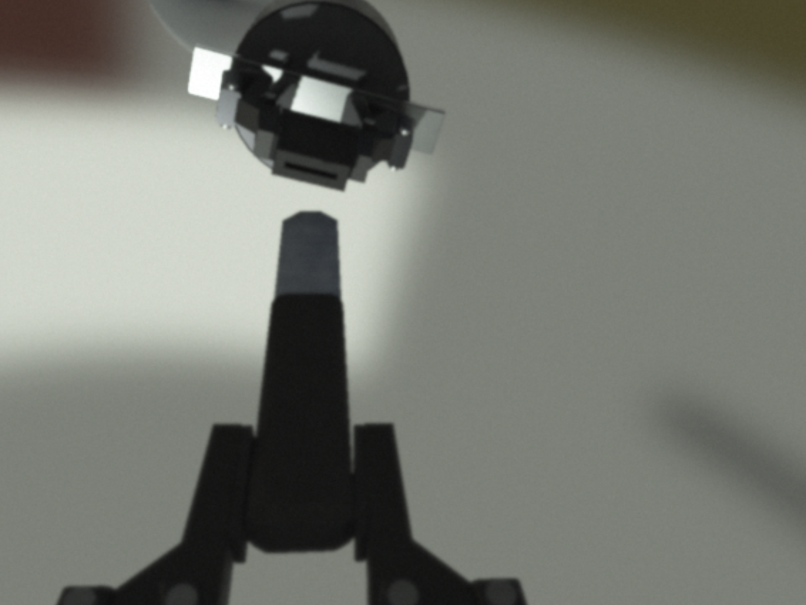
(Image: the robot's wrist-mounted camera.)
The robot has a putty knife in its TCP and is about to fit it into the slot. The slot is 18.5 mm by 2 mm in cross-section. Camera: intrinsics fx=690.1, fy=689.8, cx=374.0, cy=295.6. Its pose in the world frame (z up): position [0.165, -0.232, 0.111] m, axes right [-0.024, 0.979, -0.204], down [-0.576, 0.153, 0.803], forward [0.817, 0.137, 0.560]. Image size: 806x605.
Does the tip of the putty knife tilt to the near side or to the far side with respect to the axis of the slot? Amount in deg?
0°
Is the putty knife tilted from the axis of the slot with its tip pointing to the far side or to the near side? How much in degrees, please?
0°
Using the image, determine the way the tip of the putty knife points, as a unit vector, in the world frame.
[1.00, -0.03, 0.07]
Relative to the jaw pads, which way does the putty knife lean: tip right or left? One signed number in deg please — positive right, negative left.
-2
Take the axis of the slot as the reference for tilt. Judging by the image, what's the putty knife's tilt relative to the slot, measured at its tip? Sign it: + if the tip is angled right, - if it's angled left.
-2°
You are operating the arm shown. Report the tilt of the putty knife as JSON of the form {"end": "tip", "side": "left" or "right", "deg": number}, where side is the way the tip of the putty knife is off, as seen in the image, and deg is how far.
{"end": "tip", "side": "left", "deg": 2}
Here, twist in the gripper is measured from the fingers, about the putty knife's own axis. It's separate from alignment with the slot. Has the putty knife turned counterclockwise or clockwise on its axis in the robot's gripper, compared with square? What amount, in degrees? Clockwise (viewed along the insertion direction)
0°
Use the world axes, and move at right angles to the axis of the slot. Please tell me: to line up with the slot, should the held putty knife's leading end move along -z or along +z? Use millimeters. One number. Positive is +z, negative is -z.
-6.4
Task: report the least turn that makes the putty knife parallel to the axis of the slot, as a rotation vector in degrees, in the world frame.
[0, 0, 2]
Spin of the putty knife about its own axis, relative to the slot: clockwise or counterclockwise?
Counterclockwise
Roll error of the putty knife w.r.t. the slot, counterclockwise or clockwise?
Counterclockwise
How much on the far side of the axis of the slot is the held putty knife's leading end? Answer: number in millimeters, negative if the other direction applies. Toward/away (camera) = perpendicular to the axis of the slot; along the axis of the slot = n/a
6.5
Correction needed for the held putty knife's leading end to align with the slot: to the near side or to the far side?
Near side
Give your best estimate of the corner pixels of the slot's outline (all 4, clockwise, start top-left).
(285, 161), (337, 174), (336, 179), (284, 167)
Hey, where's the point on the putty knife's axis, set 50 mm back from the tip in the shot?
(308, 289)
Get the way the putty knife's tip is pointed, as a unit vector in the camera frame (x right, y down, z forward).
[-0.07, -0.52, 0.85]
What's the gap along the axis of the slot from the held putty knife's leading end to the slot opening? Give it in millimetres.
19.6 mm
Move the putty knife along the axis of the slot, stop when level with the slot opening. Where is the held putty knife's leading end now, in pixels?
(312, 188)
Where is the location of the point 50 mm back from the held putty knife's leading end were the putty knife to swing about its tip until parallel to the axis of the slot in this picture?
(302, 288)
